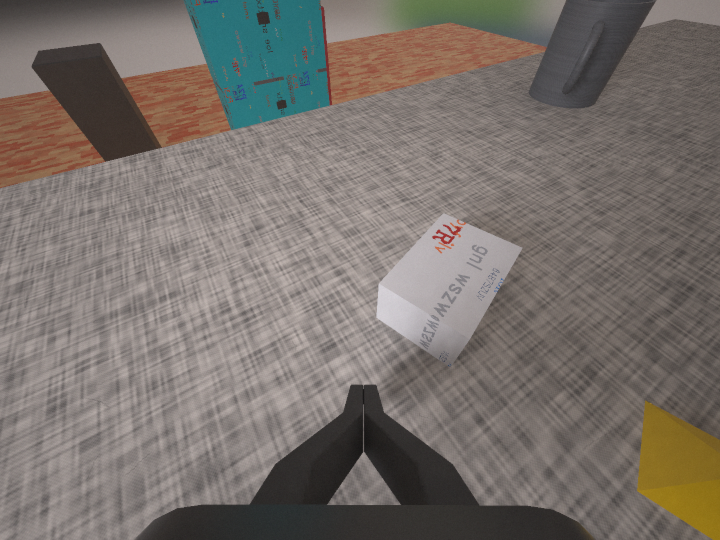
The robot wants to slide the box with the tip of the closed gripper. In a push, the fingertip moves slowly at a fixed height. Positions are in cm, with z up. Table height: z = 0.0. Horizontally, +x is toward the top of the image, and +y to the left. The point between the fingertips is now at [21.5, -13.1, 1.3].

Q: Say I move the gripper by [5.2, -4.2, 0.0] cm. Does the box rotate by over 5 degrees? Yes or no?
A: No
